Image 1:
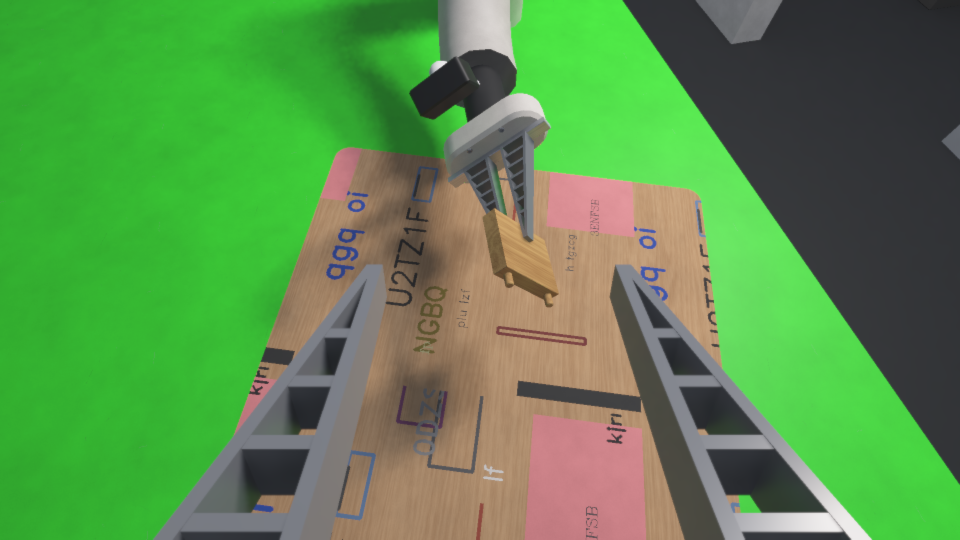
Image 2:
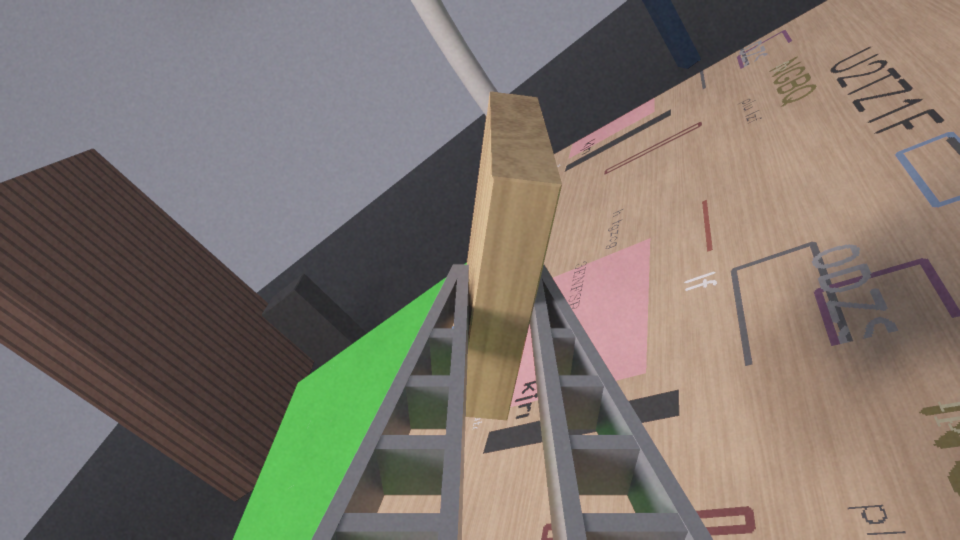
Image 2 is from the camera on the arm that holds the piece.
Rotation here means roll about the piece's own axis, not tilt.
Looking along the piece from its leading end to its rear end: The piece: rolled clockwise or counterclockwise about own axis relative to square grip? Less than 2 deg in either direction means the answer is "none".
Counterclockwise
